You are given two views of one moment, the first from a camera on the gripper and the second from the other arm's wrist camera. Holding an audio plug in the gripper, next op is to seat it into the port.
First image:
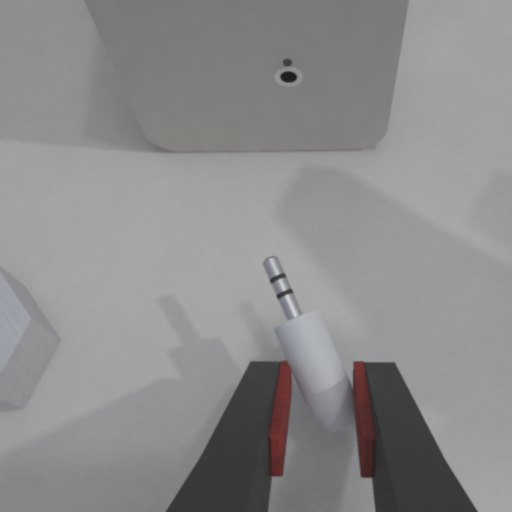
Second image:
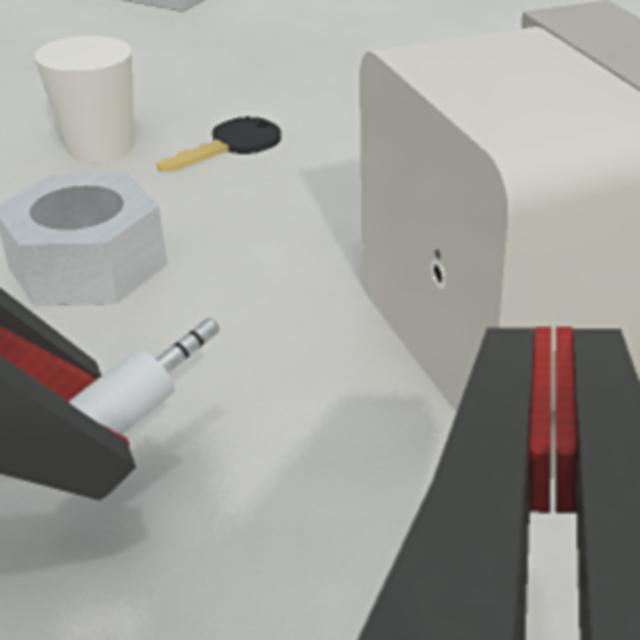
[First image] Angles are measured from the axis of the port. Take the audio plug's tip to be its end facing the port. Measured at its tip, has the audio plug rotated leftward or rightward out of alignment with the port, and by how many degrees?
Leftward, 25°
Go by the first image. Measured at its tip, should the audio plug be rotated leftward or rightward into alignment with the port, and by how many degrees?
Rightward, 25°
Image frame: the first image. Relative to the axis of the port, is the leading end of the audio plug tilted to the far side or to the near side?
near side
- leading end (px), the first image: (269, 258)
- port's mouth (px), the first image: (288, 77)
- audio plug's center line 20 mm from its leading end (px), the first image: (308, 347)
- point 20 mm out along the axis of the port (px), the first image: (286, 153)
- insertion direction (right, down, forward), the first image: [0.02, -0.95, 0.30]
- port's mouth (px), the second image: (438, 273)
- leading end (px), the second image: (214, 323)
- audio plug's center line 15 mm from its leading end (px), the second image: (150, 375)
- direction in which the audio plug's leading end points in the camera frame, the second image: [0.58, -0.58, 0.57]
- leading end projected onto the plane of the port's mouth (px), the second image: (431, 268)
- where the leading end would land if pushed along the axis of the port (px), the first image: (275, 78)
